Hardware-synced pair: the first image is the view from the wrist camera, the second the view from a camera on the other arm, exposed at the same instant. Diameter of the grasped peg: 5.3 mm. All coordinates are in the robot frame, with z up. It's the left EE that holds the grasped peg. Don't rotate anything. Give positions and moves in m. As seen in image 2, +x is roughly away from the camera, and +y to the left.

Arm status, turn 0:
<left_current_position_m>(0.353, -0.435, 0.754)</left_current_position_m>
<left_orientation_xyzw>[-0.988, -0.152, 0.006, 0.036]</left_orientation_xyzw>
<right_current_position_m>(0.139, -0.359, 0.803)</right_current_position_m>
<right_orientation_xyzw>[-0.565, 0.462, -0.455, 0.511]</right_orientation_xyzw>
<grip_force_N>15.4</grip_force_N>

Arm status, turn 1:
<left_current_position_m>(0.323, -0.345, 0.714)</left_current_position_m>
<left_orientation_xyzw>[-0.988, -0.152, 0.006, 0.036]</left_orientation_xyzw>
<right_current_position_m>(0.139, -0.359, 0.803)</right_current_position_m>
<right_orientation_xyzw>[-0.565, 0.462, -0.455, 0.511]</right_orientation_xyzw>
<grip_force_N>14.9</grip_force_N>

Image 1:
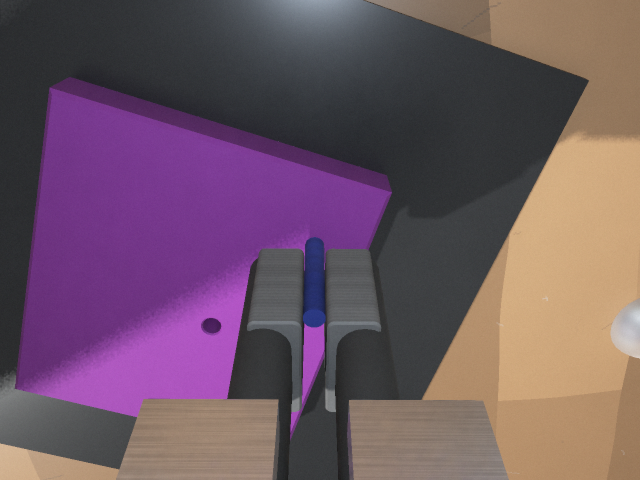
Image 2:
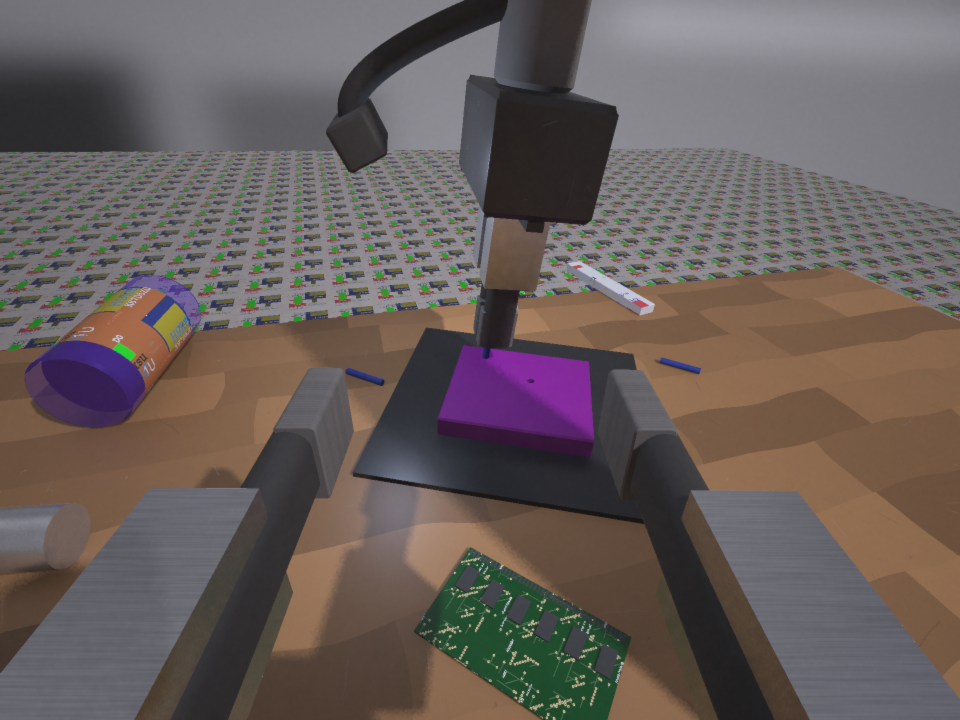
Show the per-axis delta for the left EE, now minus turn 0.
(-0.030, 0.090, -0.040)
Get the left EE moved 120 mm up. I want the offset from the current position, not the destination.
(0.000, 0.000, 0.120)
